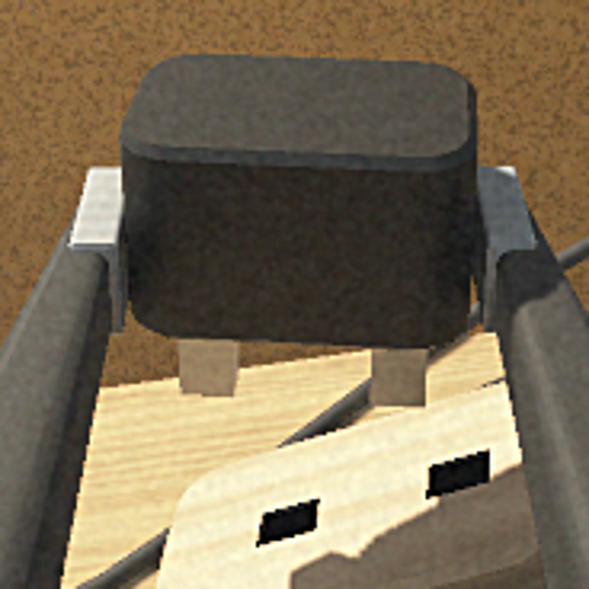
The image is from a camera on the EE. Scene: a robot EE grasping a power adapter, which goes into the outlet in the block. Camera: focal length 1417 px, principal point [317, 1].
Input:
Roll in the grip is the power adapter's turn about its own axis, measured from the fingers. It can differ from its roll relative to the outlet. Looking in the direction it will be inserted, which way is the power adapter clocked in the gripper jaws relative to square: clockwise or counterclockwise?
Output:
Clockwise

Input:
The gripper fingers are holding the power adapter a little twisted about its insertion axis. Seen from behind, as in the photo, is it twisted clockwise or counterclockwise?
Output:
Clockwise

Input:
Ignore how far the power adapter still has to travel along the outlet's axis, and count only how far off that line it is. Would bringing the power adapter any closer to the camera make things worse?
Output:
No

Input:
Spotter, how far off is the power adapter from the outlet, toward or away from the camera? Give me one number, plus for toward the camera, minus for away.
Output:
-2.6 mm

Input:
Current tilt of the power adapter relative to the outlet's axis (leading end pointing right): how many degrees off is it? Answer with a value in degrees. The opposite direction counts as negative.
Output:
-22

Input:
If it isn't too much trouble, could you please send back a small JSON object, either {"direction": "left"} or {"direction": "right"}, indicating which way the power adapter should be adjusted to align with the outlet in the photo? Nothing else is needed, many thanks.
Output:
{"direction": "right"}

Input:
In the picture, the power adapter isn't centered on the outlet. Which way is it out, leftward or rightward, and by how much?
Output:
Leftward, 1.1 mm

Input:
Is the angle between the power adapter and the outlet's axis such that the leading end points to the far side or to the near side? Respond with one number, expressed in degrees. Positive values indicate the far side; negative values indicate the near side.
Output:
11

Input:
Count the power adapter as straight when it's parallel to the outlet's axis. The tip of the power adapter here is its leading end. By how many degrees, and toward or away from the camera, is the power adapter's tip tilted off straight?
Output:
11 degrees, away from the camera.

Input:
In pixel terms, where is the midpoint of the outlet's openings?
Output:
[371, 498]

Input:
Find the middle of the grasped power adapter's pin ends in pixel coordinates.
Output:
[303, 393]

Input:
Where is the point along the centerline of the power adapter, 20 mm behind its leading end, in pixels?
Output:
[303, 248]

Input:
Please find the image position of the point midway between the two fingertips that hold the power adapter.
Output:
[302, 208]

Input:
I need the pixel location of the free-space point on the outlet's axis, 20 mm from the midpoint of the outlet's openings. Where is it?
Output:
[301, 368]

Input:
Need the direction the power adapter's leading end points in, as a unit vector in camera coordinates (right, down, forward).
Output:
[0.00, 0.91, 0.41]

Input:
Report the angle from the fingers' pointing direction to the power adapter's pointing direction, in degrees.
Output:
90

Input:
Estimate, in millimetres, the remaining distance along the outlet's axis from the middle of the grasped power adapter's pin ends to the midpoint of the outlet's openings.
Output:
15.5 mm

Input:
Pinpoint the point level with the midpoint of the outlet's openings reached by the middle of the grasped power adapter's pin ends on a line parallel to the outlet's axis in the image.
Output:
[357, 491]
